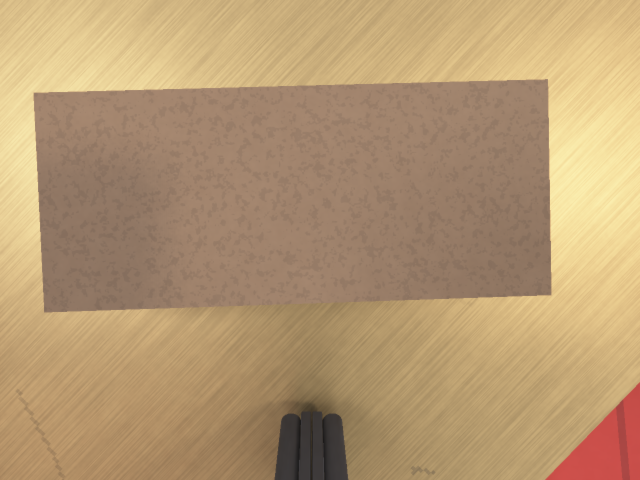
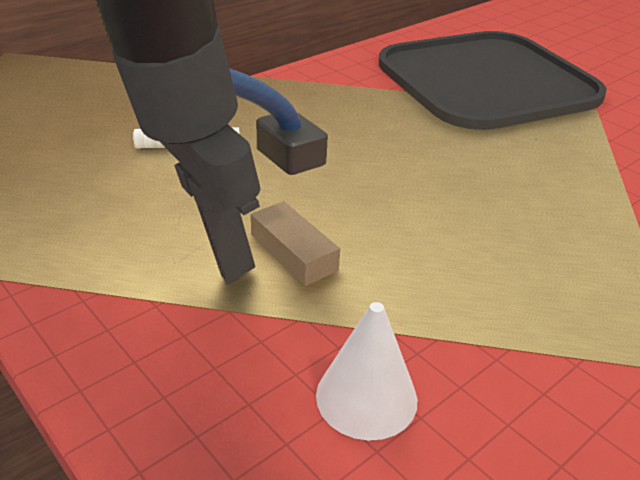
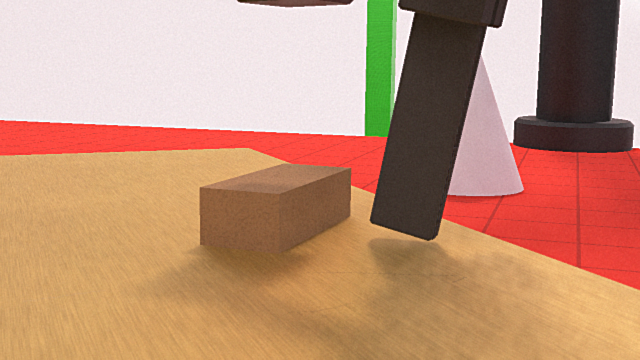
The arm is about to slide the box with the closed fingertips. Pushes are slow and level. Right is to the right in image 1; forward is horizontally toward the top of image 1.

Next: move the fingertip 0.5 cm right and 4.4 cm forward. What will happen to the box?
It slides, and turns counterclockwise by about 20° (seen from above).

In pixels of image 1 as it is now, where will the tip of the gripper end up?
(341, 223)

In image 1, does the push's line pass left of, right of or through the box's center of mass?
Right of it
